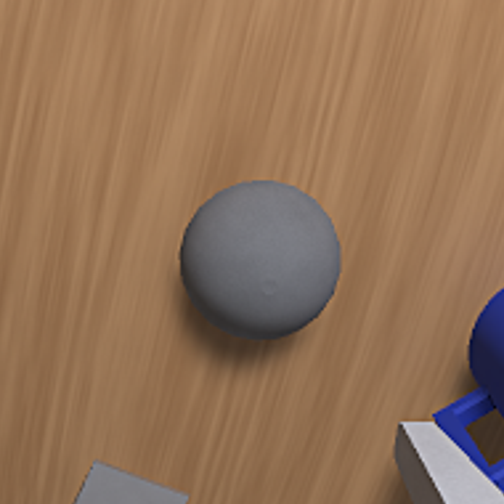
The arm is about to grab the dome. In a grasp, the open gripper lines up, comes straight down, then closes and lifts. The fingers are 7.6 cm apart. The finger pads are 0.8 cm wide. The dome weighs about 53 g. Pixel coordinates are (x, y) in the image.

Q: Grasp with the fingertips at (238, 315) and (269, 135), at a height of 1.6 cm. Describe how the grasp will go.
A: A finger hits the dome on the way in.
